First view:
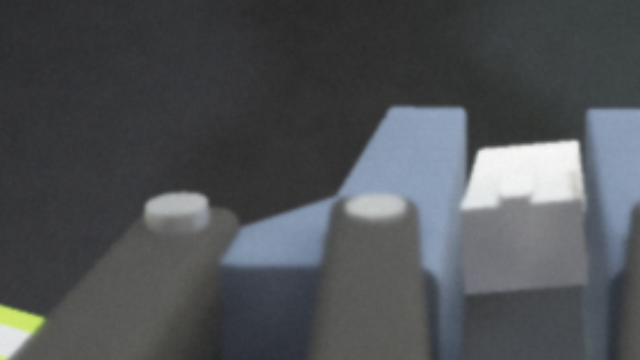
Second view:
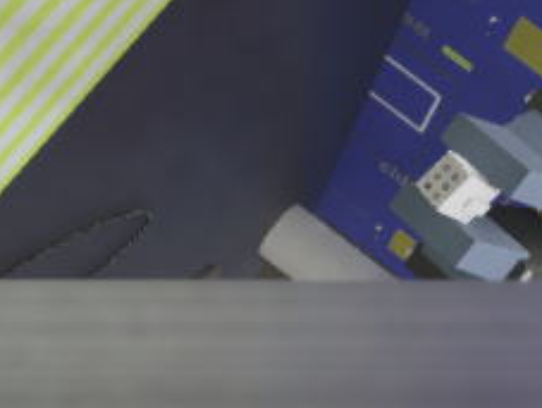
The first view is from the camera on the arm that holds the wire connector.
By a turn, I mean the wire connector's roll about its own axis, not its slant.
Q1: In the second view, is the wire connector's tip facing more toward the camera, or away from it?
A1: Toward
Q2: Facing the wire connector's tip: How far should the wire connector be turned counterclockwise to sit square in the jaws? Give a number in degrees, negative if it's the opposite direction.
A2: 7
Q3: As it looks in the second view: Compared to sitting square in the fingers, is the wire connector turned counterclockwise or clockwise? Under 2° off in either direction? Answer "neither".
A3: Clockwise
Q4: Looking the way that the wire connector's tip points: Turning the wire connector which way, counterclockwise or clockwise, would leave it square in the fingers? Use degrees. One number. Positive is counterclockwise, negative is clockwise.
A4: -7
